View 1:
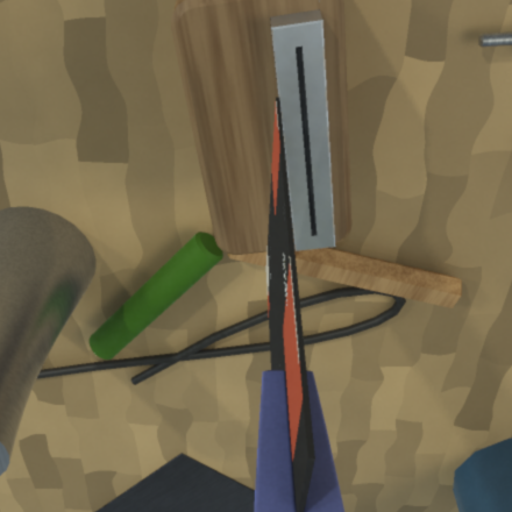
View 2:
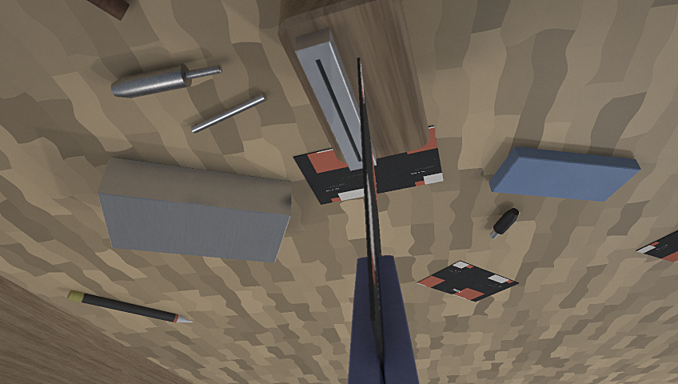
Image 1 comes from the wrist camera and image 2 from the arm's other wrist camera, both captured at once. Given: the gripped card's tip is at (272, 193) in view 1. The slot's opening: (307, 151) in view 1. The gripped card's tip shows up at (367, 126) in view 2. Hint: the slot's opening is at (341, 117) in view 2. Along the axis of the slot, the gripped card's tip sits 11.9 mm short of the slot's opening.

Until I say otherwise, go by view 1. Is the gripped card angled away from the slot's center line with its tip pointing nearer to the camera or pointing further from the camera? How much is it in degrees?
7° nearer
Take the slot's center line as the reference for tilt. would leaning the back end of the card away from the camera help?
no
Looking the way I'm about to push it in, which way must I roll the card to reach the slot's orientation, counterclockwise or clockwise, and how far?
Counterclockwise, 9°.
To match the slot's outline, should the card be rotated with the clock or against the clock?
against
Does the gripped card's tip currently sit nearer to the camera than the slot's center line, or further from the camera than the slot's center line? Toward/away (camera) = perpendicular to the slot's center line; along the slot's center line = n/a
further
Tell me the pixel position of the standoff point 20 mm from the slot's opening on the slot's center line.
(313, 192)
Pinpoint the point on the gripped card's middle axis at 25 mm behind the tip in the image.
(276, 264)
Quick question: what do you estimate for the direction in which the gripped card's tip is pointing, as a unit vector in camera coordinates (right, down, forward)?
[0.00, -0.73, 0.68]
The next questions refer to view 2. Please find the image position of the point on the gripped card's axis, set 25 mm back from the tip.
(371, 178)
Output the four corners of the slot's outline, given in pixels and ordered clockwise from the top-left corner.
(315, 62), (320, 60), (361, 160), (358, 160)
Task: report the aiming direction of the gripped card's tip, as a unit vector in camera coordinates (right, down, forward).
[0.00, -0.73, 0.68]
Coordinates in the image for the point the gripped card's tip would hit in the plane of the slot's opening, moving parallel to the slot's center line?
(365, 103)
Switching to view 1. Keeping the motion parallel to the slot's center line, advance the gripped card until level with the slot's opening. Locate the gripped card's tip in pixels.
(270, 169)
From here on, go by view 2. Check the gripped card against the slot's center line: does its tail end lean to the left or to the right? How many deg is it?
1° left
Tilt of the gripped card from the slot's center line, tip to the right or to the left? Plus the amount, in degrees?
1° right
